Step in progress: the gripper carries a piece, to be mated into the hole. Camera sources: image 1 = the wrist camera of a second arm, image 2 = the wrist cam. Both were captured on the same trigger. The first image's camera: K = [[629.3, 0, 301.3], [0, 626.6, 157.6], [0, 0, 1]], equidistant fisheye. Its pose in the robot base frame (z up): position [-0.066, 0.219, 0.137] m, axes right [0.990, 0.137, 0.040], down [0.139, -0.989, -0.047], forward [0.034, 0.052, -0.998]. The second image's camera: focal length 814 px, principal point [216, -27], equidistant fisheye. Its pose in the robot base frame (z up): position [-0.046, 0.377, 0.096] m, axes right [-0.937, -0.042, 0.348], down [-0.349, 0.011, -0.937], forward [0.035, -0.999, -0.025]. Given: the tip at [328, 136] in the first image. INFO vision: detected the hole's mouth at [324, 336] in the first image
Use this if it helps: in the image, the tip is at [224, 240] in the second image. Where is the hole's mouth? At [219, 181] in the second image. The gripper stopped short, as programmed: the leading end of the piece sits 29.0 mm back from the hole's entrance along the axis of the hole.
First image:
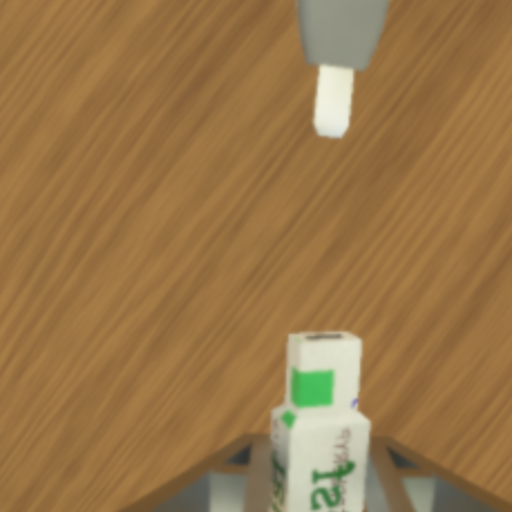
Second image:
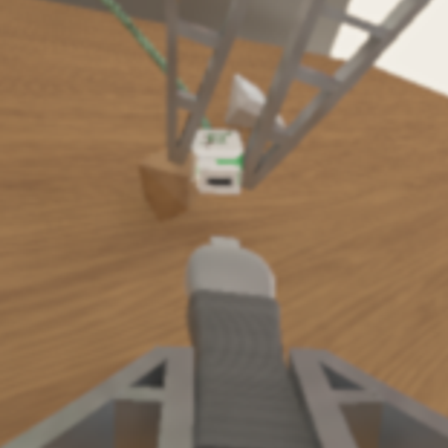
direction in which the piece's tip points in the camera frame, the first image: [-0.10, 0.99, 0.03]
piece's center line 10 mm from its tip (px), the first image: [335, 68]

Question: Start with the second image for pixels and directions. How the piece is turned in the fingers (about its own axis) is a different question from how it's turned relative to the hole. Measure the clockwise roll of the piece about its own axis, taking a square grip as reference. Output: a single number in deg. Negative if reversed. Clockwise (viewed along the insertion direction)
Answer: +5.5
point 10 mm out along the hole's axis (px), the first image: [328, 268]

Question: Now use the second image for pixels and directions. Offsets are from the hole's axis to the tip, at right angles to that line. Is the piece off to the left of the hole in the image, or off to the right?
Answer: It's off to the left.

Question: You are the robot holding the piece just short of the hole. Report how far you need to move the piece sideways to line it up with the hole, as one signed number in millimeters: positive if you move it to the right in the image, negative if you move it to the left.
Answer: +1.1 mm
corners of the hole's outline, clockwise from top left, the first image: [304, 336], [339, 334], [344, 337], [309, 339]

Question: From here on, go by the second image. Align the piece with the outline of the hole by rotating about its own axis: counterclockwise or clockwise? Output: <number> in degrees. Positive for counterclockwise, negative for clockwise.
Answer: +5.5

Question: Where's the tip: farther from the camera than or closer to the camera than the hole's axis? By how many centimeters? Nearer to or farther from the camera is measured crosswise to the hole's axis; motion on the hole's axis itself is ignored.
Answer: 0.30 cm farther

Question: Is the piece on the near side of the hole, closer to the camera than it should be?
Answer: No

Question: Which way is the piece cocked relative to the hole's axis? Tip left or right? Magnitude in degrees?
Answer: 0.5° right

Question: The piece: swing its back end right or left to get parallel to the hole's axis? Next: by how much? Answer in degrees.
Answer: 0.5° right

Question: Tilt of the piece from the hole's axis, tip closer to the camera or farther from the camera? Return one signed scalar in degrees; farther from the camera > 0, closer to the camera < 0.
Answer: +5.6

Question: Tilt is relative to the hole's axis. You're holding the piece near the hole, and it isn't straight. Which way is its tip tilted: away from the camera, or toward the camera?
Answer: away
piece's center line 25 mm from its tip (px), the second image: [228, 280]
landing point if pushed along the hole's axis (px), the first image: [319, 331]
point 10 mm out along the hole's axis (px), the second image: [222, 195]
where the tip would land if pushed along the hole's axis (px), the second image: [217, 194]

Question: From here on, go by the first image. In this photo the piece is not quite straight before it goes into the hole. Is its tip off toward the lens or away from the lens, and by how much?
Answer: Away from the lens, 4.4°

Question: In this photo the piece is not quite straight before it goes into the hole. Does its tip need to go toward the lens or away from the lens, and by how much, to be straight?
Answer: Toward the lens, 4.4°
